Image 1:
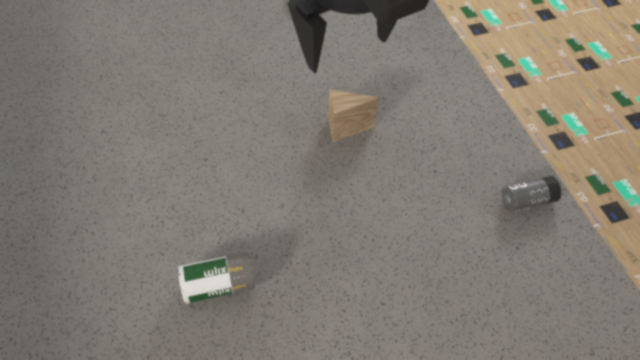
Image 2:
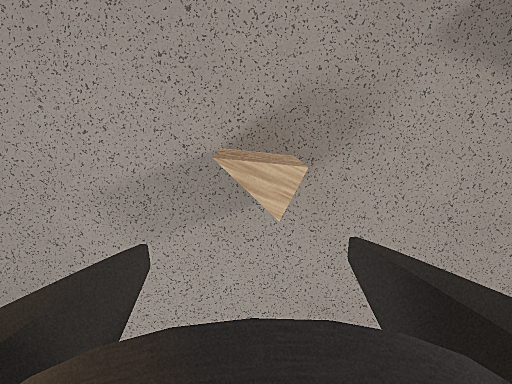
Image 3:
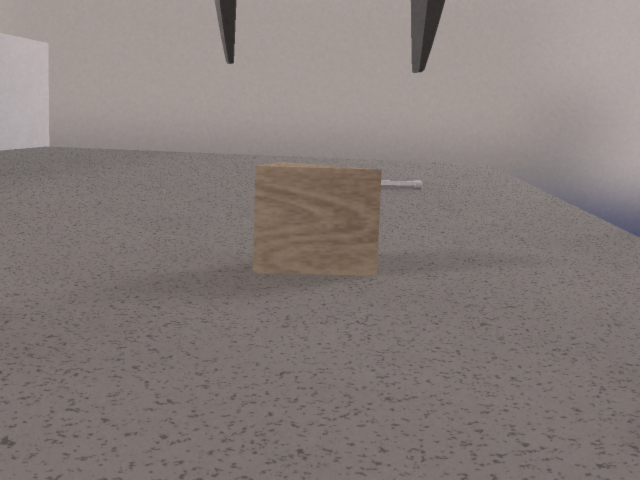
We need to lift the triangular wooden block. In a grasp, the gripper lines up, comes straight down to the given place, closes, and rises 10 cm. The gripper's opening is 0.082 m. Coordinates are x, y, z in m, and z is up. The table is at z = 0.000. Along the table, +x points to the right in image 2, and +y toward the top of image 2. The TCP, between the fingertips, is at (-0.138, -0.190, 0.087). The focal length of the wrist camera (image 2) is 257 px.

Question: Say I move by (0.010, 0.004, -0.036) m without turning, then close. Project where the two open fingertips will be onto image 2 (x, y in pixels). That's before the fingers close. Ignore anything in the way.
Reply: (191, 213) and (342, 208)

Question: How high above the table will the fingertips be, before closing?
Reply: 0.051 m

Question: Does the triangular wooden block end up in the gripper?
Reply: No

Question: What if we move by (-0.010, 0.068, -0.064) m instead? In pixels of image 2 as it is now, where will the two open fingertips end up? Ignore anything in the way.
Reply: (158, 91) and (301, 88)

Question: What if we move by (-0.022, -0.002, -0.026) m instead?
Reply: (124, 233) and (286, 227)
